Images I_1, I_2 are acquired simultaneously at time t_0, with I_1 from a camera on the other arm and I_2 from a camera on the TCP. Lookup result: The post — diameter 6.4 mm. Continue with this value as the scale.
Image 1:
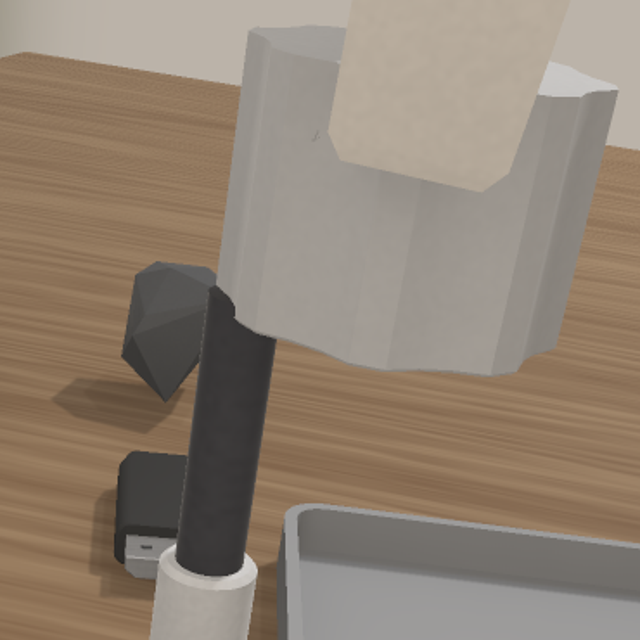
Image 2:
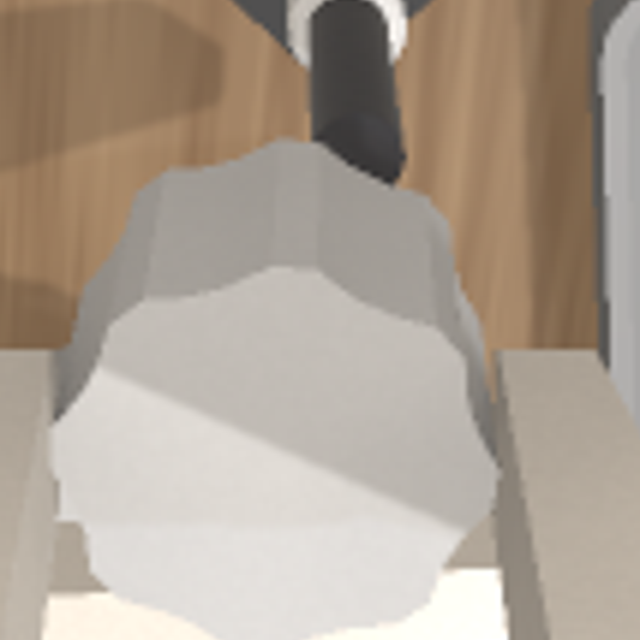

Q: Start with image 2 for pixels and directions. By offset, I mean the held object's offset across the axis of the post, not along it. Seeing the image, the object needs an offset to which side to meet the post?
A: The right
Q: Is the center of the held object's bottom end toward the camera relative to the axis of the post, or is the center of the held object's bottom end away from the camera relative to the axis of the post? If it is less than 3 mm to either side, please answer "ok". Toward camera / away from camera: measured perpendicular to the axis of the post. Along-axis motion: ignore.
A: Away
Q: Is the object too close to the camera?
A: No.
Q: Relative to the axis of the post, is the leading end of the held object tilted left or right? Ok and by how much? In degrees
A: Right, 1 deg
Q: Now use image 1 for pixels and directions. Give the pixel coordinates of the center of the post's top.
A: [245, 295]
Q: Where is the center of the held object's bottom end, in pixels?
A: [383, 314]
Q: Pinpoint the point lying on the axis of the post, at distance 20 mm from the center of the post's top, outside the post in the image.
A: [278, 52]
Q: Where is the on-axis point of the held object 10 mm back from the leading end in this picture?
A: [406, 192]
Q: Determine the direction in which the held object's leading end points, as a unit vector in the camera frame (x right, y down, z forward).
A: [-0.13, 0.90, 0.41]
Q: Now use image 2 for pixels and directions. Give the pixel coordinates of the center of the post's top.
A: [358, 157]
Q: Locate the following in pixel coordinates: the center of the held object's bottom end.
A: [280, 320]
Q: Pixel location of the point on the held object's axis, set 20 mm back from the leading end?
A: [273, 467]
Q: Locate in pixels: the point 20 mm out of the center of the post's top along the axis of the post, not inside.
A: [369, 285]
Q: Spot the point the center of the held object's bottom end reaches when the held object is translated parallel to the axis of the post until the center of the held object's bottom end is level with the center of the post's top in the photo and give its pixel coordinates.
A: [280, 309]
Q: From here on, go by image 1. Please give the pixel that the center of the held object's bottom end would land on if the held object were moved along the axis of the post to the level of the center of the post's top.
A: [380, 334]
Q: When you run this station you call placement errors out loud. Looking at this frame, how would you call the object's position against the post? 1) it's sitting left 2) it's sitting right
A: 2
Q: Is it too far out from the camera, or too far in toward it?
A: Too far in toward the camera, 5.3 mm.
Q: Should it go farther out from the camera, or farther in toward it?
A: Farther out from the camera, 5.3 mm.
